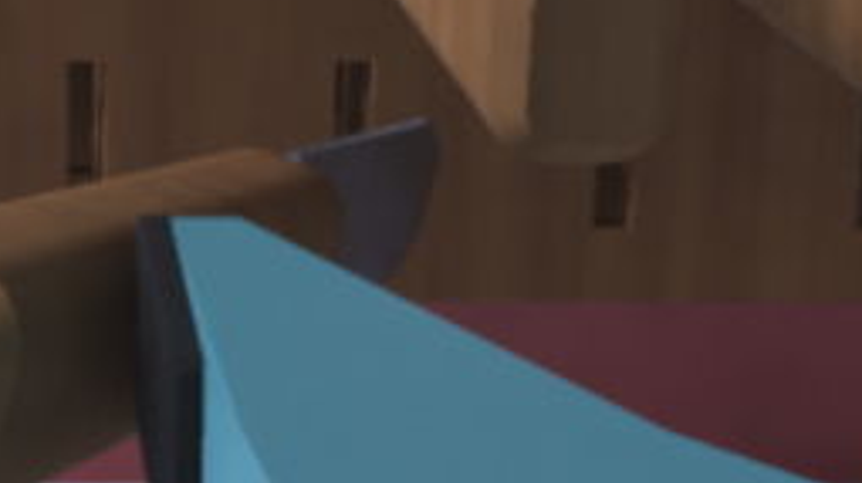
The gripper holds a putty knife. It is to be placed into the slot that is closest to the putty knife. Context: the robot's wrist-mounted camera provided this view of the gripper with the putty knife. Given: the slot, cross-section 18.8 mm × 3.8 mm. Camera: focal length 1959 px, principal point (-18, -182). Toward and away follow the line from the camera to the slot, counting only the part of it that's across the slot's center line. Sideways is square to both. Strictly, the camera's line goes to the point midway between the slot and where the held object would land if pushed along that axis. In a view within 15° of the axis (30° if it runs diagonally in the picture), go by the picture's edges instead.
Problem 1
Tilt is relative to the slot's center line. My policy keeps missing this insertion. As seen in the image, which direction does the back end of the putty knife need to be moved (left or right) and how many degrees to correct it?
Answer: Right, 17.8 degrees
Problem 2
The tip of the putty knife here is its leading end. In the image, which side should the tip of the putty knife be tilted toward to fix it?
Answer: Left
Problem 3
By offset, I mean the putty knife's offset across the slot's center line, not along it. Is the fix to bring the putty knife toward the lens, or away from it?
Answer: Toward the lens, 3 mm.
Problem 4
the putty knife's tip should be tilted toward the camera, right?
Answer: yes
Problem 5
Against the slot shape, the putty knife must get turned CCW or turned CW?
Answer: CCW
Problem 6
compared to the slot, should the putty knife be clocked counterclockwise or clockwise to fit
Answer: counterclockwise
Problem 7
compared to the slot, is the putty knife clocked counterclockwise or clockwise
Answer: clockwise
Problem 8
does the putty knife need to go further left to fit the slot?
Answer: yes
